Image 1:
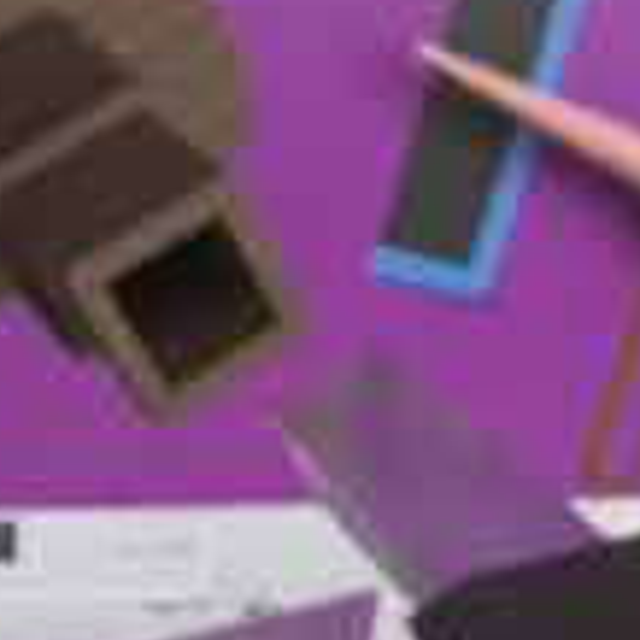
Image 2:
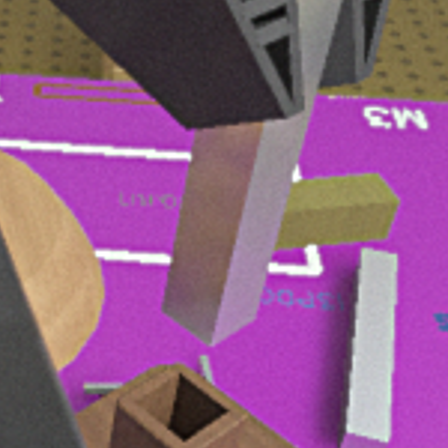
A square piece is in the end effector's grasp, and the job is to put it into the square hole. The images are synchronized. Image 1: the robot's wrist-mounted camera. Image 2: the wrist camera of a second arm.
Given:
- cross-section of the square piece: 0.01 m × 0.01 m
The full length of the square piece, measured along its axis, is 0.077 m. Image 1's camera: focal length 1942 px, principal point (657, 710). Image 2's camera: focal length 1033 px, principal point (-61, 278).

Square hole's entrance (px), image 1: (195, 304)
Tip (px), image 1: (351, 425)
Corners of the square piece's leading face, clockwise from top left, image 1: (265, 410), (378, 337), (431, 440), (324, 510)
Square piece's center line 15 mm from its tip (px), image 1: (434, 507)
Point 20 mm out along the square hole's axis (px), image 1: (282, 392)
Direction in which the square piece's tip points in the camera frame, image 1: [-0.50, -0.49, 0.71]
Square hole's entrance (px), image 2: (181, 406)
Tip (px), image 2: (207, 315)
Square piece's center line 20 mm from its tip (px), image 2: (231, 211)
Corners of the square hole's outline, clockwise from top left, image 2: (134, 401), (179, 372), (229, 411), (184, 442)
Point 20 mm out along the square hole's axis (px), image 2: (201, 321)
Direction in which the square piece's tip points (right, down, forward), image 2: [0.00, 0.76, 0.65]
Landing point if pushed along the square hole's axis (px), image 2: (182, 422)
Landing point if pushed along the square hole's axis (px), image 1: (236, 314)
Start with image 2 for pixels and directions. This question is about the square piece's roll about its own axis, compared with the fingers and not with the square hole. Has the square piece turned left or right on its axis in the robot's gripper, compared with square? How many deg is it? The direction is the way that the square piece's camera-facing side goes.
0°
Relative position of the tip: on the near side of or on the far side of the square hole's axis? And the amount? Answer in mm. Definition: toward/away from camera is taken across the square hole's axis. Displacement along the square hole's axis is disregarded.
3.7 mm to the near side
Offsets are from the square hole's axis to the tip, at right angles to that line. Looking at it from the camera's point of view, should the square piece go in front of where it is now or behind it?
behind
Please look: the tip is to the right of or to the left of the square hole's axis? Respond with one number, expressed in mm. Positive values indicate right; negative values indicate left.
0.7
